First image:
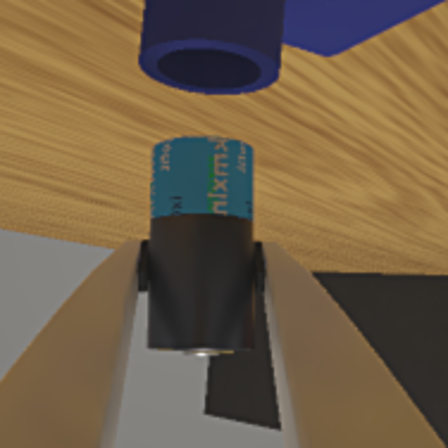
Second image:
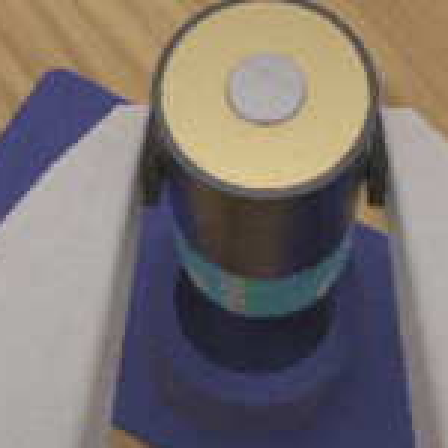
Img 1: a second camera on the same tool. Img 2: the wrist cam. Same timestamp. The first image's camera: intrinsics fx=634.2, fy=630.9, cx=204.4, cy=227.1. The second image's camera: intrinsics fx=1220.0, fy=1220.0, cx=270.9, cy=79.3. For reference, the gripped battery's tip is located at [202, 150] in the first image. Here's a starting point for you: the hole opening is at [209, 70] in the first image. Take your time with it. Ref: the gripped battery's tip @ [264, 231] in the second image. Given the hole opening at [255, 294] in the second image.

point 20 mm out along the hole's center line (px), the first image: [202, 146]
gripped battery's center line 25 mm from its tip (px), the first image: [201, 247]
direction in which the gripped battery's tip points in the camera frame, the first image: [0.01, -0.99, 0.16]
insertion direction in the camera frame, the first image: [0.08, -0.99, 0.14]
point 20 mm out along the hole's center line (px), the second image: [264, 255]
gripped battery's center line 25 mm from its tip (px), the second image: [264, 171]
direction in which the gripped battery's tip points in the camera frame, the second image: [-0.01, 0.43, 0.90]
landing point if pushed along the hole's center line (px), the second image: [254, 272]
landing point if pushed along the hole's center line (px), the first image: [209, 75]
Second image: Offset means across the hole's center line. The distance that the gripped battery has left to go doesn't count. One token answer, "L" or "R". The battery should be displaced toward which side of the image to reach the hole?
R
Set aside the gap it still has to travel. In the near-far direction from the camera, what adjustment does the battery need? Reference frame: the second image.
Move it nearer the camera.
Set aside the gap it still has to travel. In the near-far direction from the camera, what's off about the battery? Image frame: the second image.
It's too far from the camera.
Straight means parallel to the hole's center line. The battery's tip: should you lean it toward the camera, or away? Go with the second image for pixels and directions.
toward
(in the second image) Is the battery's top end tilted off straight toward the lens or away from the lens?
Toward the lens, 2 degrees.
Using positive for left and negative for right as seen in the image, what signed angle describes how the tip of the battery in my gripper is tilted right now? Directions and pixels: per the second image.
-4°
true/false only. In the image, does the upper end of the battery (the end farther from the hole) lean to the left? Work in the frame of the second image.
true
